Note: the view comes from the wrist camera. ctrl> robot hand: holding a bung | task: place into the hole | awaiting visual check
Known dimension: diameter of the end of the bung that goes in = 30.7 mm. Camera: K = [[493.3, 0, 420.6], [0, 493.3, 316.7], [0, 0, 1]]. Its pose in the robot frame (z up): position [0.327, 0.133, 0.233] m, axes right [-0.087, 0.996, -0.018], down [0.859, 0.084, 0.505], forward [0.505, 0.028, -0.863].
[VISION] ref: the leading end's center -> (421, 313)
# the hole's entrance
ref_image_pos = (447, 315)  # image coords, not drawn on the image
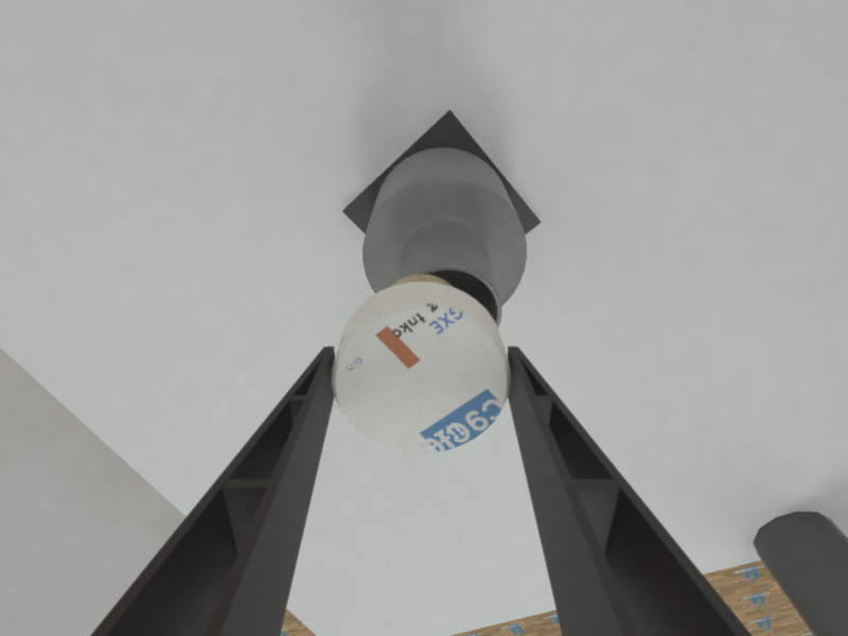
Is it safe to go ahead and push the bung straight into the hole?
No. Tilt the bung's back end 4° away from the camera, pivoting on its leading end. Shift the bung 8.2 mm right and 1.5 mm away from the camera. Then guide it straight in.
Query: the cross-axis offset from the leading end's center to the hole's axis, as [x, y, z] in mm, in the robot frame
[0.6, 8.4, 0.0]
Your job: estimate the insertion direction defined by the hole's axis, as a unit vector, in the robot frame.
[0.00, 0.00, -1.00]
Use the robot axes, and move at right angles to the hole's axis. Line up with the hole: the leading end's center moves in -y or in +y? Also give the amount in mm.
8.4 mm +y
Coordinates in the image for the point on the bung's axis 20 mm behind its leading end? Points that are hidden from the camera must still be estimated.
(421, 344)
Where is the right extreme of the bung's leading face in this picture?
(463, 312)
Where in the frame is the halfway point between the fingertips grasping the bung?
(421, 365)
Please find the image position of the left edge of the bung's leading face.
(379, 314)
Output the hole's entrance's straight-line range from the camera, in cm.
15.6 cm
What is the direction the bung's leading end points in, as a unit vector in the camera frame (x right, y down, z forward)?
[0.00, -0.44, 0.90]
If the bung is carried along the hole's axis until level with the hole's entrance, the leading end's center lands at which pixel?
(421, 311)
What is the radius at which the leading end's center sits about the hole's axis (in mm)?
8.4
